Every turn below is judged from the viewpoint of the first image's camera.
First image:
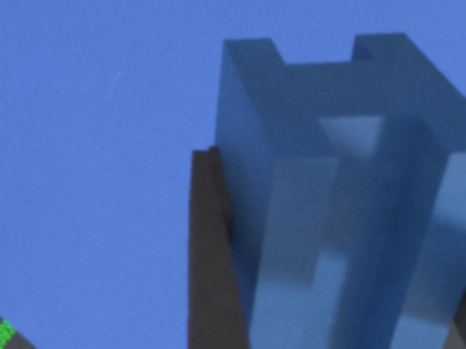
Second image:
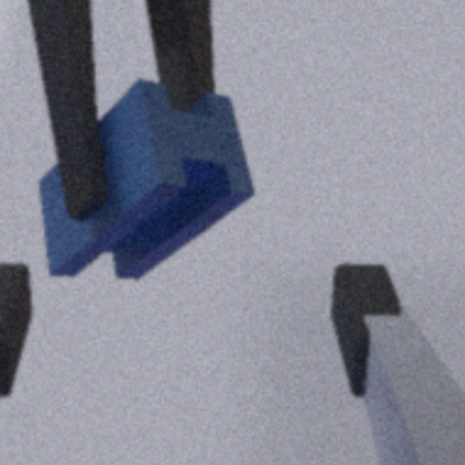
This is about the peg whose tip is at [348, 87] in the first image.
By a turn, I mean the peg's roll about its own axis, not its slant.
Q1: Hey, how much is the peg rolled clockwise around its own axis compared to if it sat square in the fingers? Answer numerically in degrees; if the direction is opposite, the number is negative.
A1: -4

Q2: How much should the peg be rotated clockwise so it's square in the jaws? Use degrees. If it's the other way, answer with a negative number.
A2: 4

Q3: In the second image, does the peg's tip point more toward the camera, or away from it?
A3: toward

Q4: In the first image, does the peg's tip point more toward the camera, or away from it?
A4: toward
